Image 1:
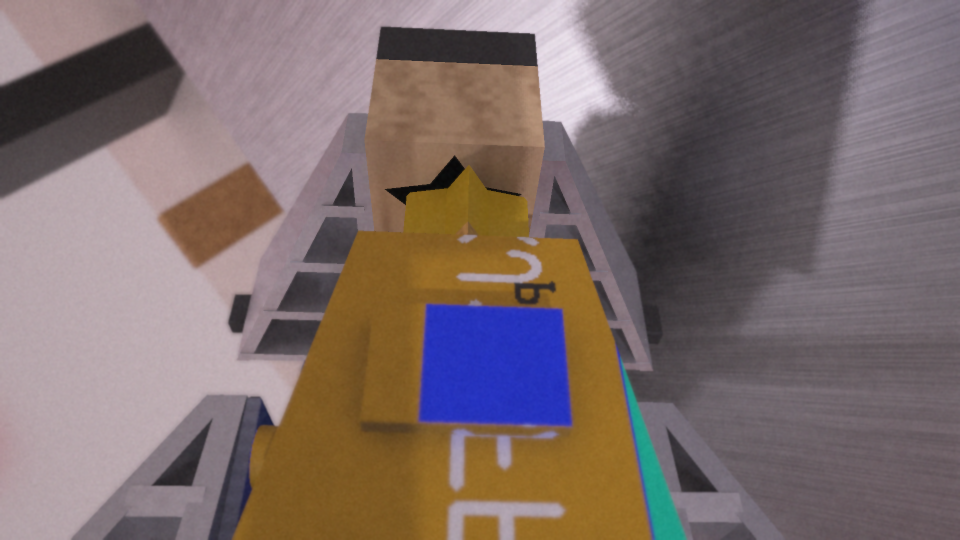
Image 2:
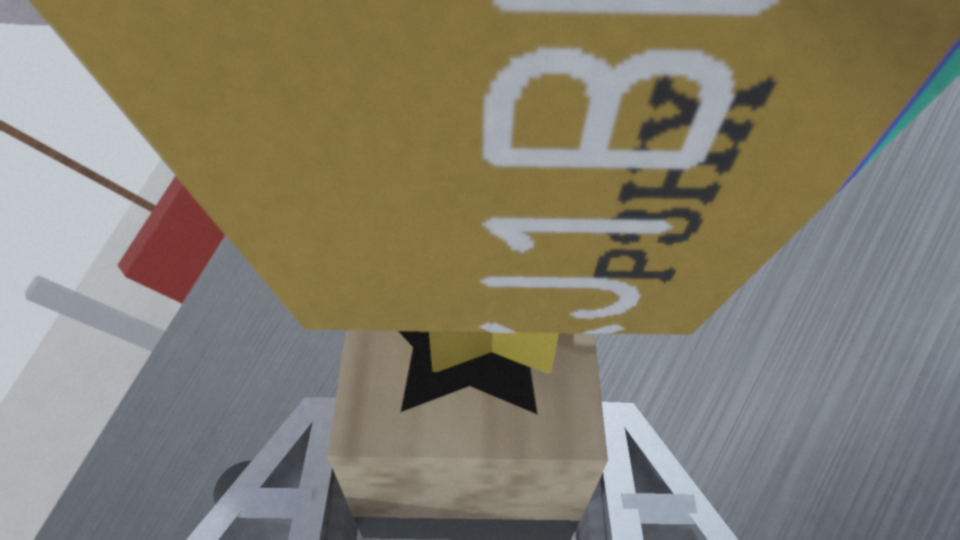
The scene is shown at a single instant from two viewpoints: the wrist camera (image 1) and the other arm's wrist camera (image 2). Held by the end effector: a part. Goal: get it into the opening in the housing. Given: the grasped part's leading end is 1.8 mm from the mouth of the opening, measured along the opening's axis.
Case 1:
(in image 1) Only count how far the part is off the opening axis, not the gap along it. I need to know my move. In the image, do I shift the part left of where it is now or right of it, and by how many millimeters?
Left of it, 2 mm

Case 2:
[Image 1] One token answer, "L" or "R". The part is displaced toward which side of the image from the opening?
R

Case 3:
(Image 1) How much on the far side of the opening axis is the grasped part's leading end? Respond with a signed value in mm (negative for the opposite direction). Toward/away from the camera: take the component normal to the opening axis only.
-2

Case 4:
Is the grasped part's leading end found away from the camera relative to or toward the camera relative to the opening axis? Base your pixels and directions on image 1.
toward

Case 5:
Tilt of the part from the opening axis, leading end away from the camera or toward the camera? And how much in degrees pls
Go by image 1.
away, 1.3 degrees

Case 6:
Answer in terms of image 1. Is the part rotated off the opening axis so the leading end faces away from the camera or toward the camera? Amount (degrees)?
away, 1.3 degrees

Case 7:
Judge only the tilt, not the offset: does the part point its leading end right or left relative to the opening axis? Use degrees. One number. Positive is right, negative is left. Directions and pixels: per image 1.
0.5

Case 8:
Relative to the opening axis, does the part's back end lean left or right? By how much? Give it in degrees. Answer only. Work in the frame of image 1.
left, 0.5 degrees
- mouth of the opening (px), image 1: [452, 206]
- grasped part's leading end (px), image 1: [466, 207]
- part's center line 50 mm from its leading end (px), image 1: [459, 511]
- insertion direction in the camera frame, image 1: [0.00, -0.80, 0.60]
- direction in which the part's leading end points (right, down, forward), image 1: [0.00, -0.79, 0.61]
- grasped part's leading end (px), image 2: [491, 309]
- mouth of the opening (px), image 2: [470, 332]
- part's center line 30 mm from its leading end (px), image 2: [501, 83]
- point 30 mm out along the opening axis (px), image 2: [474, 124]
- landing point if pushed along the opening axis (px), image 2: [490, 318]
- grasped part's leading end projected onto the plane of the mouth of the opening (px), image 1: [466, 199]
